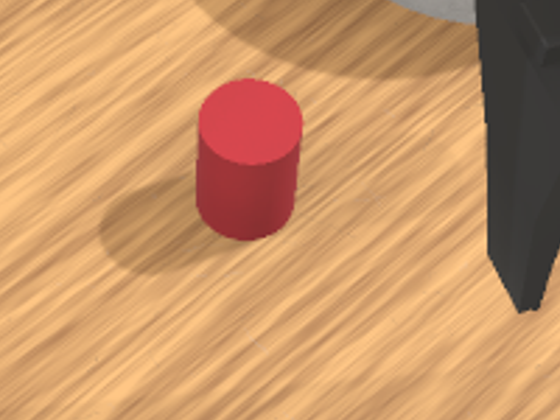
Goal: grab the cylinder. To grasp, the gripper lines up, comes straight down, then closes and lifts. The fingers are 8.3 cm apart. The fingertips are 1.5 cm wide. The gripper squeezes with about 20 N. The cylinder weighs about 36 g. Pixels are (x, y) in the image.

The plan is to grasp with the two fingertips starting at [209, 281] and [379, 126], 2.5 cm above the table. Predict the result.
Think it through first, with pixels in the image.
Way in: clear.
The fingers overlap it by 2.0 cm from their tips.
They meet a corner or a slope.
That's too steep for friction to hold.
Answer: It slips out as the fingers close.
